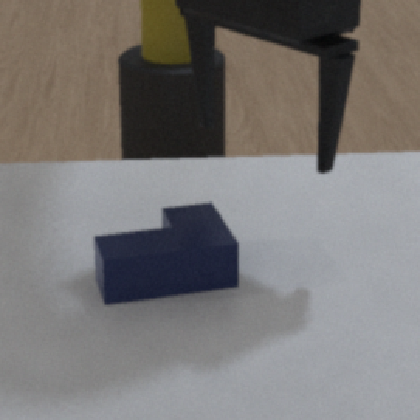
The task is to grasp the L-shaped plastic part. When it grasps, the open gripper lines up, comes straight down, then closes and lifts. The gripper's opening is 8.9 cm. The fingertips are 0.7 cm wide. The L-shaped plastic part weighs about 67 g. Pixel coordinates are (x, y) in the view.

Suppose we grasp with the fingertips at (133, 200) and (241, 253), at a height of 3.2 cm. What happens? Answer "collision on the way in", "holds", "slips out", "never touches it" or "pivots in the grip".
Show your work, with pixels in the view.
Way in: clear.
Between the pads: nothing. They close 0.6 cm short of it.
Answer: never touches it
